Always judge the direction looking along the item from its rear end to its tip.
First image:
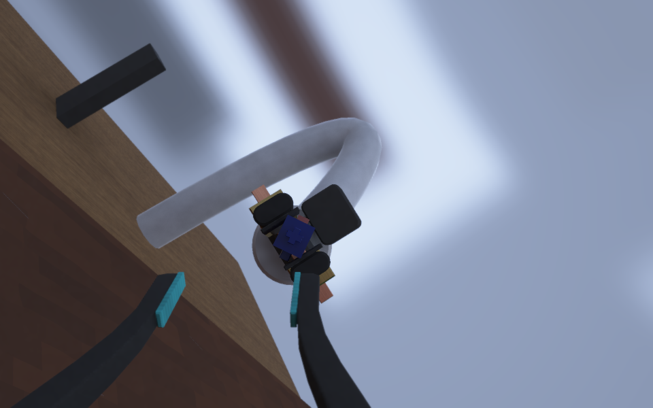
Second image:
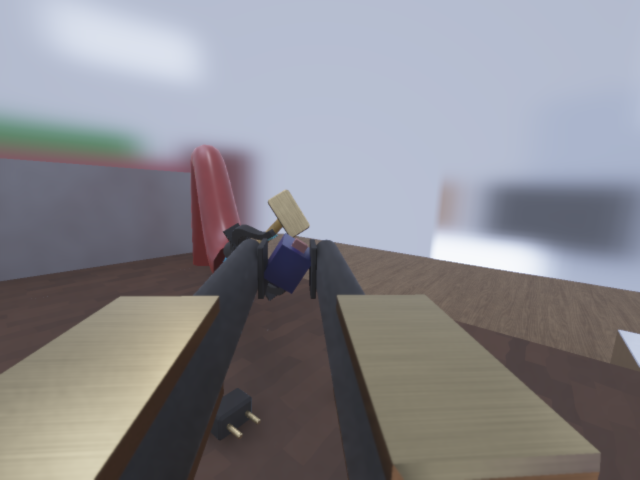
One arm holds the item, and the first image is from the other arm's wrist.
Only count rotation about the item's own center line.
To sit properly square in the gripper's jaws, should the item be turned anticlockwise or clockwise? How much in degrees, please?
31.9 degrees anticlockwise
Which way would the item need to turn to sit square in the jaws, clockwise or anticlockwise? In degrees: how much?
31.9 degrees anticlockwise
